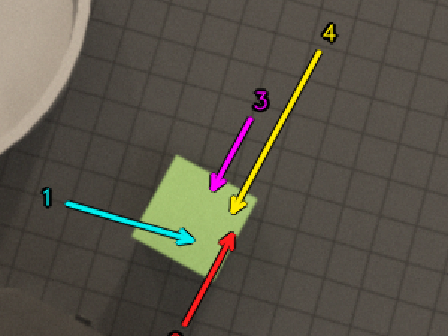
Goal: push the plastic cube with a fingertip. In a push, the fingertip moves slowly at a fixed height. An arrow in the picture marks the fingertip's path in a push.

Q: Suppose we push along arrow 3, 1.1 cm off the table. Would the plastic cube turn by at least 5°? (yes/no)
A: no
